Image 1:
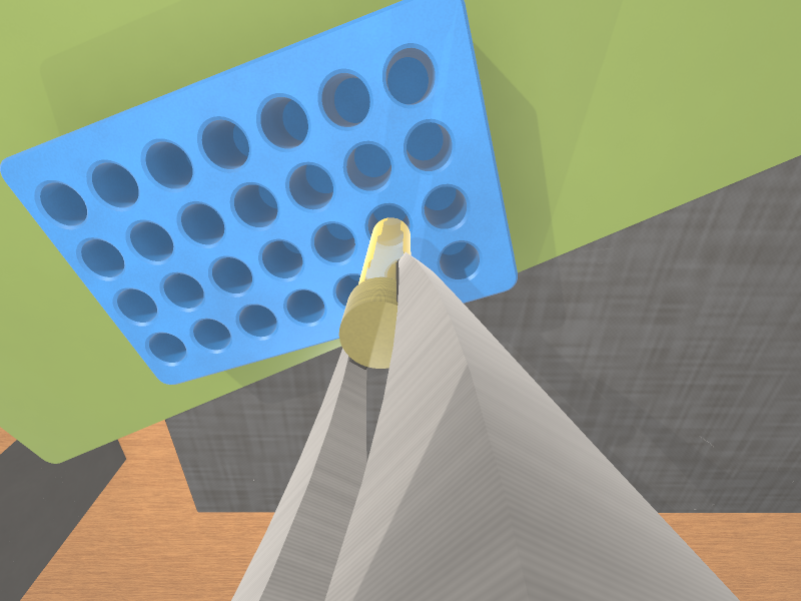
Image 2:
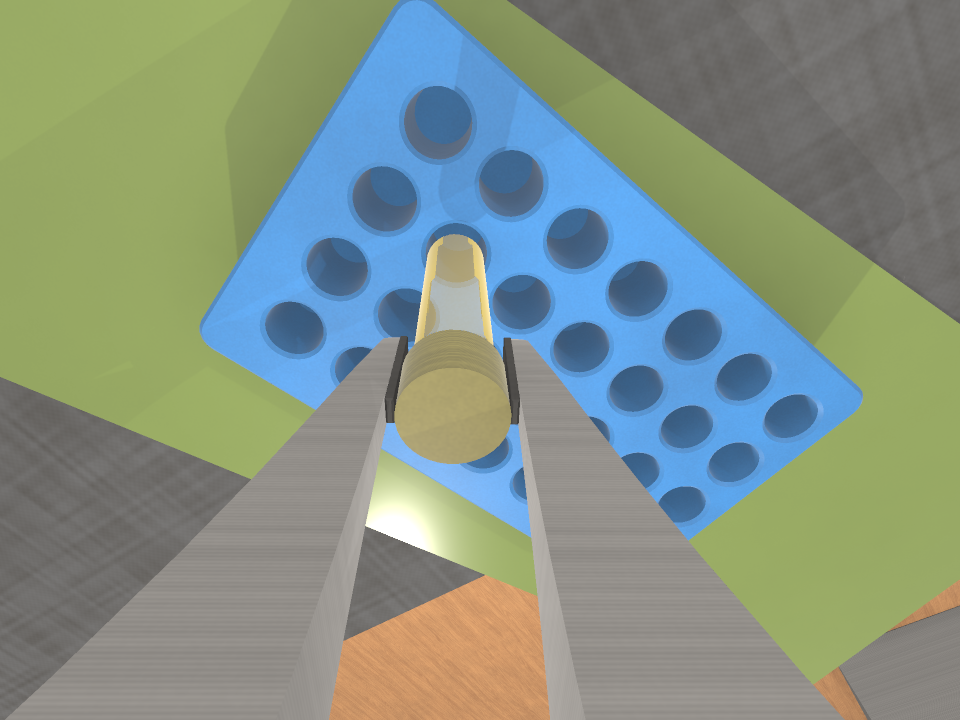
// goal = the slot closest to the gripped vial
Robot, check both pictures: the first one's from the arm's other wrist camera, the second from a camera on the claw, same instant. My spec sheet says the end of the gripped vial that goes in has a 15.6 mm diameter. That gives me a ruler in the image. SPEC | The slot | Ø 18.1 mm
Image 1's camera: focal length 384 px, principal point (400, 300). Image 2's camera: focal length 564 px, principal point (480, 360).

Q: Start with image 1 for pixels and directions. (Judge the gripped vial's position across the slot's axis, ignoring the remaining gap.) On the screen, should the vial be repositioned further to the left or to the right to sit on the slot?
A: It should be repositioned further to the left.
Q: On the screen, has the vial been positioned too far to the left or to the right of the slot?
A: It has been positioned too far to the right.
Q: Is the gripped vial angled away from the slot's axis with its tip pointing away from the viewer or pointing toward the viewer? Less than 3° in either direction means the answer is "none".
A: none
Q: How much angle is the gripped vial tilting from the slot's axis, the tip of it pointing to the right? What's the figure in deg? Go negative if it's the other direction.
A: +2
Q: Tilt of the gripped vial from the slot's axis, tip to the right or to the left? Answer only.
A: Right
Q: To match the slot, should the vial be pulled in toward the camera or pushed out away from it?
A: Pulled in
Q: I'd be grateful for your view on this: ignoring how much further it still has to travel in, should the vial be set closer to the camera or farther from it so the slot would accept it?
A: closer
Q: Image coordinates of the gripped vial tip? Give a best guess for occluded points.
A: (391, 235)
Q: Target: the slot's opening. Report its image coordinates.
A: (388, 227)
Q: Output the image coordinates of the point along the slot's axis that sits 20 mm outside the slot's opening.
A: (388, 242)
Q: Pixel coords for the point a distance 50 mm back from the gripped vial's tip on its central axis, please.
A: (384, 289)
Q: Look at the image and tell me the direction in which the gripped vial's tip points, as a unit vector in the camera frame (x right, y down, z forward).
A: [0.02, -0.46, 0.89]
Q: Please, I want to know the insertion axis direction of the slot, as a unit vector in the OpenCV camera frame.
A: [-0.01, -0.46, 0.89]
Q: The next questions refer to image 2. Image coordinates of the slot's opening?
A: (456, 254)
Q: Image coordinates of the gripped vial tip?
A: (455, 260)
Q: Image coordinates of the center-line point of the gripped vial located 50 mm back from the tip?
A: (454, 344)
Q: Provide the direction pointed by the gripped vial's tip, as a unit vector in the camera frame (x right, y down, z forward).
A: [-0.03, -0.49, 0.87]
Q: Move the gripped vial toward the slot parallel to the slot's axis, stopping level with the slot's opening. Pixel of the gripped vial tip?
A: (456, 250)
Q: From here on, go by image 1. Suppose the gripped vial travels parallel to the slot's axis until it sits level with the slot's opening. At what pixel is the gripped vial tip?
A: (391, 228)
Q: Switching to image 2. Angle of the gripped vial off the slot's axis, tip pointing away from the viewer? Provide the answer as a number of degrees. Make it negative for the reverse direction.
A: -1
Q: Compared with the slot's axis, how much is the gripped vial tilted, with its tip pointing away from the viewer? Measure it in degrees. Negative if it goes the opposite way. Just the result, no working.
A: -1
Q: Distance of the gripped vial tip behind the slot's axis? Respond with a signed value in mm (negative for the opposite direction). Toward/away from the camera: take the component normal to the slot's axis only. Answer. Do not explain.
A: -1
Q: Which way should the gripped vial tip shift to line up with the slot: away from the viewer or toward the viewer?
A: Away
